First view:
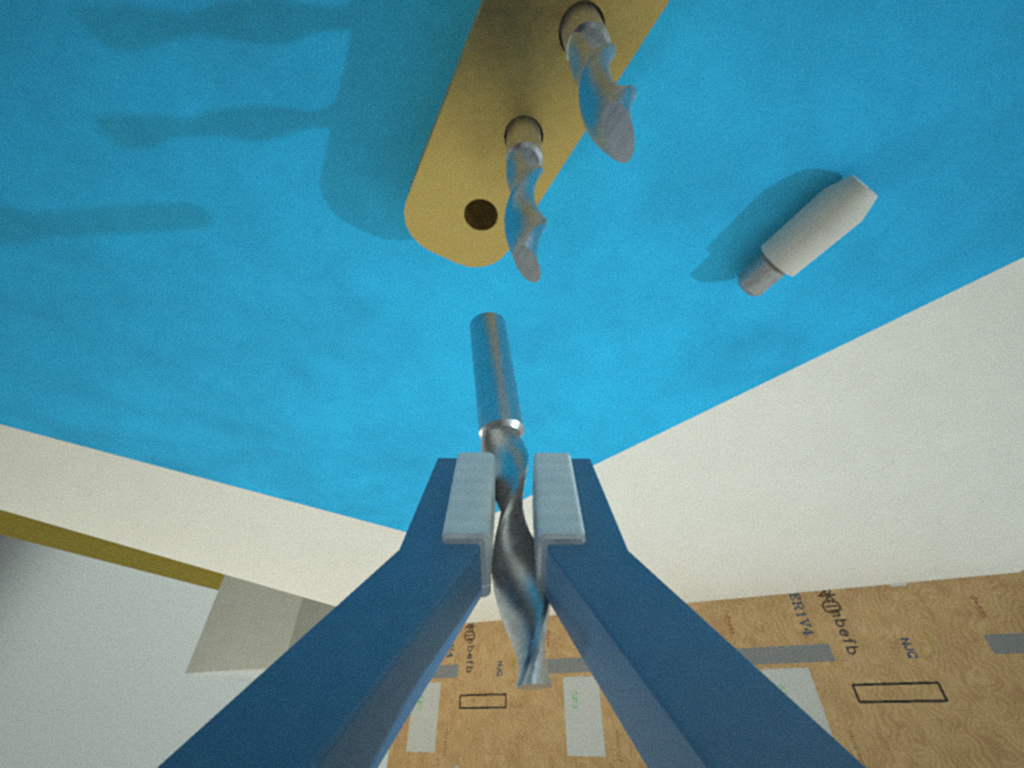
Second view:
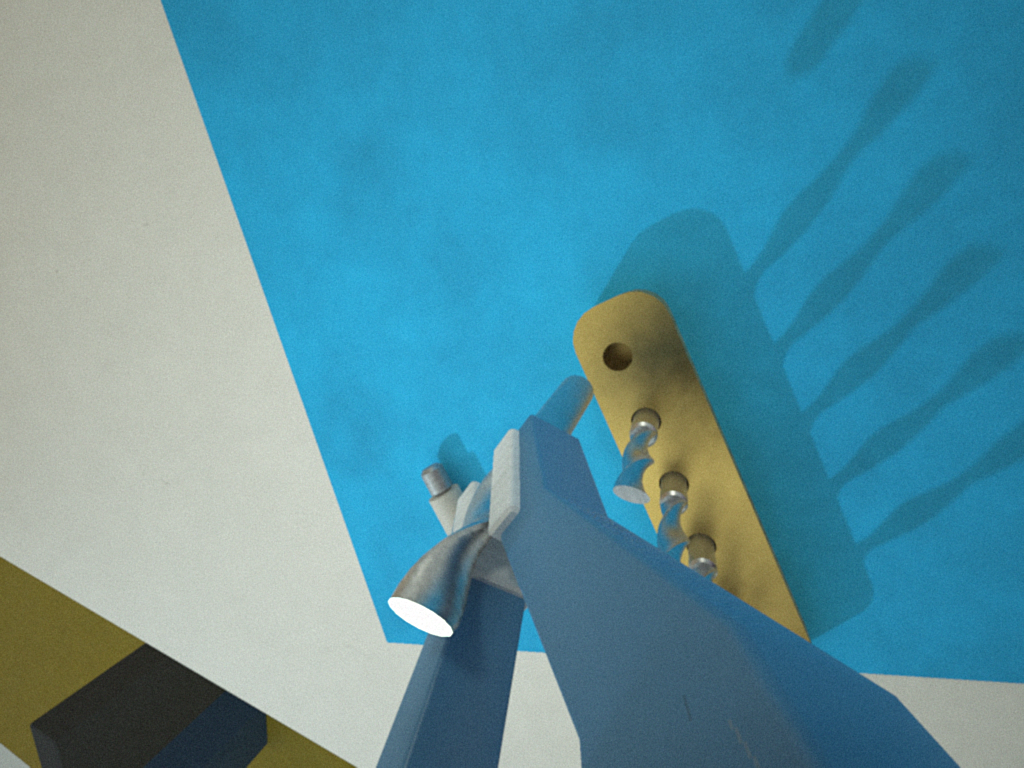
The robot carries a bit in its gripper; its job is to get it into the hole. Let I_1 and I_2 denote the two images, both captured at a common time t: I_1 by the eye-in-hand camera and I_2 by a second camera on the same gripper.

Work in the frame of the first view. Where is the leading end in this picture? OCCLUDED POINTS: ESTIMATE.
(487, 323)
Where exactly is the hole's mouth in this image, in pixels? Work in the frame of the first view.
(480, 215)
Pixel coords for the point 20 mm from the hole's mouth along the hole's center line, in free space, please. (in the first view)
(477, 254)
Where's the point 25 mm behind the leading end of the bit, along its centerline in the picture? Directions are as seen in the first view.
(498, 405)
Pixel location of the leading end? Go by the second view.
(577, 389)
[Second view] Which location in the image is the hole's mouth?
(617, 356)
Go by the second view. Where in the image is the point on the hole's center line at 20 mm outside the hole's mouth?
(609, 368)
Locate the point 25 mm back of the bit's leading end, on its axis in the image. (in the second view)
(547, 433)
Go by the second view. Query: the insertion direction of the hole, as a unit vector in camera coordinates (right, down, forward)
[0.35, -0.24, 0.91]
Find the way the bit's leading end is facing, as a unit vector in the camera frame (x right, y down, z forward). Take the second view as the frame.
[0.38, -0.35, 0.85]
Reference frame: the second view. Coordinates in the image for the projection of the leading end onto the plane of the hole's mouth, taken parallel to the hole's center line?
(603, 358)
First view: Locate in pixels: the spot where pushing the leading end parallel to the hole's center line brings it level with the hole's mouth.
(493, 225)
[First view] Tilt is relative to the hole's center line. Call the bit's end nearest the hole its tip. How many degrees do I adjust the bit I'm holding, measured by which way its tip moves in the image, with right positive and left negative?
7.1°
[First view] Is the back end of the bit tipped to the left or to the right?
right
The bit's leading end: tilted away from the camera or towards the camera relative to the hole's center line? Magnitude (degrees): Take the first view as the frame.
2.7° away
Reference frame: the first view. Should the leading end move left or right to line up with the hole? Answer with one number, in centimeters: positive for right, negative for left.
-0.4
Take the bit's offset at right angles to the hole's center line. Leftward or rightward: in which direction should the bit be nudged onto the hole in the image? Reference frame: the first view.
Leftward
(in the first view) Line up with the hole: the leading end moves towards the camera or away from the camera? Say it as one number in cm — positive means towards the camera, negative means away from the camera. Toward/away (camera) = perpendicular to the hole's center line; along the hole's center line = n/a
0.3
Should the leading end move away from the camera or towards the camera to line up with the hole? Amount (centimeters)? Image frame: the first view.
0.3 cm towards
